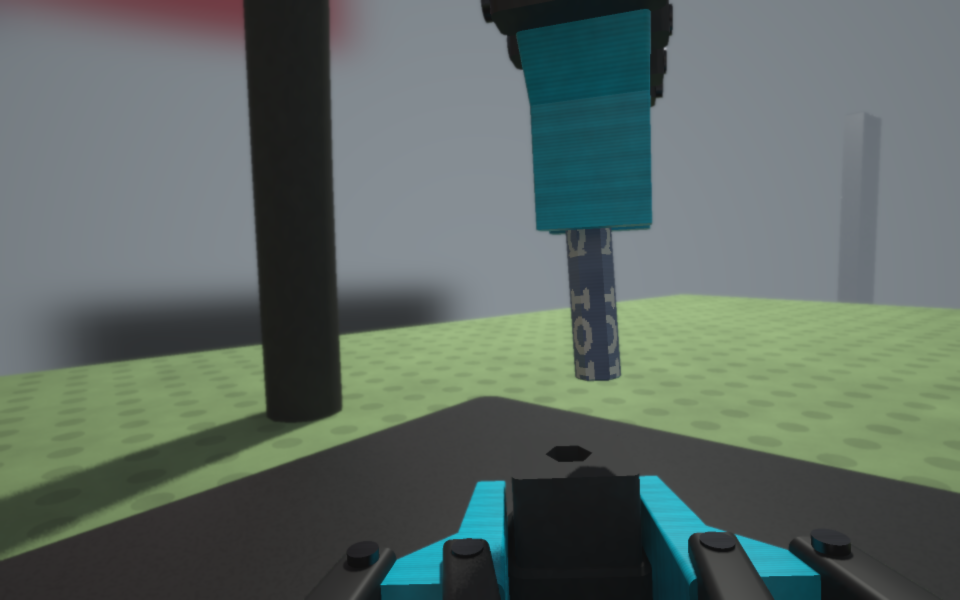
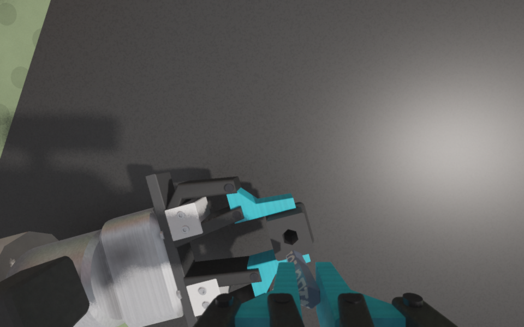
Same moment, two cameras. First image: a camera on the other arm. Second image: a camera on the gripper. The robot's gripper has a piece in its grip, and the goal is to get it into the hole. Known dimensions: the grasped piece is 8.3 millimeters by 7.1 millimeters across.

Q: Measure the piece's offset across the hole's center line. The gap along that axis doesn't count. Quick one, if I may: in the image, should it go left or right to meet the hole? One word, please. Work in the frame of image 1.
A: left
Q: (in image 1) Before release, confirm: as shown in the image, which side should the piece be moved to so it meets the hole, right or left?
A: Left
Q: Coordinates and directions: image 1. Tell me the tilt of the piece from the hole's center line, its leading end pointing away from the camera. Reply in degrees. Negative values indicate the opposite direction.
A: -6.4
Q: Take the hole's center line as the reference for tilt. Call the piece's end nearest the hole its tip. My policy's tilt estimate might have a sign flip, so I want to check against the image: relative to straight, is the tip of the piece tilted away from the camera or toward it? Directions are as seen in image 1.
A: The tip is tilted toward the camera.
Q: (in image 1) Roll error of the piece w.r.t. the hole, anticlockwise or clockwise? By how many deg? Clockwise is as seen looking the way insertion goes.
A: Clockwise, 9.2 degrees
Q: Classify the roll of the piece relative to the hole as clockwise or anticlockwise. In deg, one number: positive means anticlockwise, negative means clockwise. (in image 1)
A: -9.2
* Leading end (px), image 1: (598, 378)
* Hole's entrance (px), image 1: (568, 453)
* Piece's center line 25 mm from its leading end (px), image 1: (589, 242)
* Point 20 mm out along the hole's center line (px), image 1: (564, 347)
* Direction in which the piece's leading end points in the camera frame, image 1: [0.06, 1.00, -0.02]
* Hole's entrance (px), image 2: (290, 237)
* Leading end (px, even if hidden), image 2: (293, 258)
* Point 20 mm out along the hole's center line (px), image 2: (290, 250)
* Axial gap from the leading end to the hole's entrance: 14 mm
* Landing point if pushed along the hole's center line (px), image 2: (293, 248)
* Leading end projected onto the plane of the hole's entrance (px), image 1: (601, 452)
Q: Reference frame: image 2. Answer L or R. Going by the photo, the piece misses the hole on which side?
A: R
